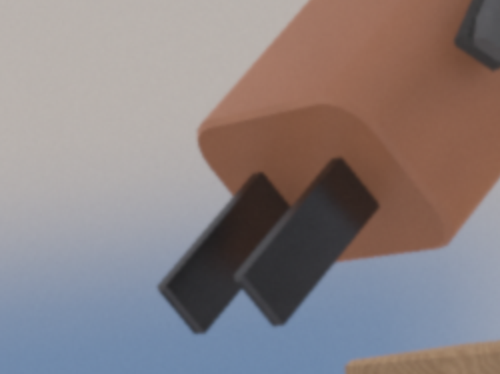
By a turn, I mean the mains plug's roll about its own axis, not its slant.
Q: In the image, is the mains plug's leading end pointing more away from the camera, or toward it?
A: toward
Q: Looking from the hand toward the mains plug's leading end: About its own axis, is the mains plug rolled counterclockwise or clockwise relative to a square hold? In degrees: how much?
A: 10 degrees counterclockwise
